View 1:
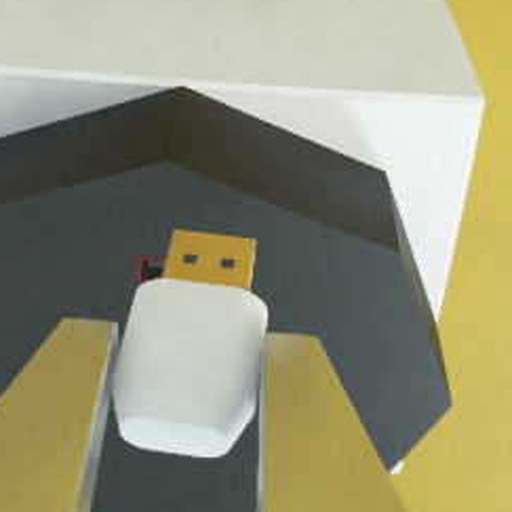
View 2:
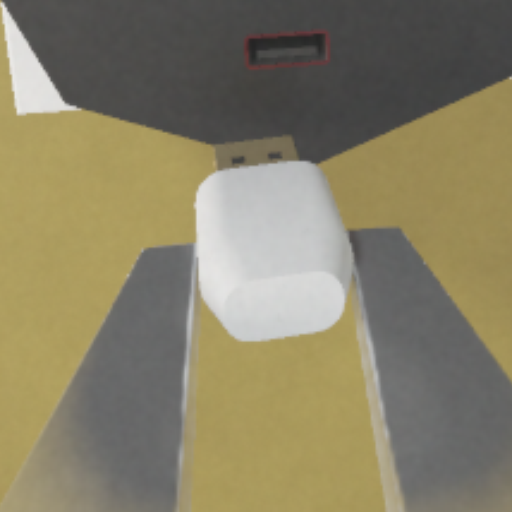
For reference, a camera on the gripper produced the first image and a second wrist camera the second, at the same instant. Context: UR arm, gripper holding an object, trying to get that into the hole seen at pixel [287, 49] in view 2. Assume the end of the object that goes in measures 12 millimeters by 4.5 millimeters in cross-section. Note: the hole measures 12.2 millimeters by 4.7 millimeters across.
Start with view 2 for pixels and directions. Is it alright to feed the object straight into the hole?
No. Tilt the object's tail end 5° left and 7° away from the camera, pivoting on its tip. Move the object 6.3 mm right and 12.6 mm towards the camera. Then push it straight in.
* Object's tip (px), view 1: (214, 243)
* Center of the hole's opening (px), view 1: (176, 272)
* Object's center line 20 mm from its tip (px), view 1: (192, 349)
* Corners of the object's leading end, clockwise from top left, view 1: (173, 227), (256, 238), (254, 259), (174, 249)
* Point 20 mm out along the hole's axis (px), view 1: (164, 361)
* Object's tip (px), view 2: (253, 153)
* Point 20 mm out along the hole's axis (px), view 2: (296, 122)
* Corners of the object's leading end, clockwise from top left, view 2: (212, 144), (292, 134), (293, 162), (215, 172)
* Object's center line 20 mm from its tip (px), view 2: (269, 230)
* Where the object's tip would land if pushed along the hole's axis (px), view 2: (252, 124)
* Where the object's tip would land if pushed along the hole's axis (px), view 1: (217, 213)
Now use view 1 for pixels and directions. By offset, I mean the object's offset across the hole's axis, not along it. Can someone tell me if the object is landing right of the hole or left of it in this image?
It's landing right of it.
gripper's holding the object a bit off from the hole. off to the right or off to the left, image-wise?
to the right
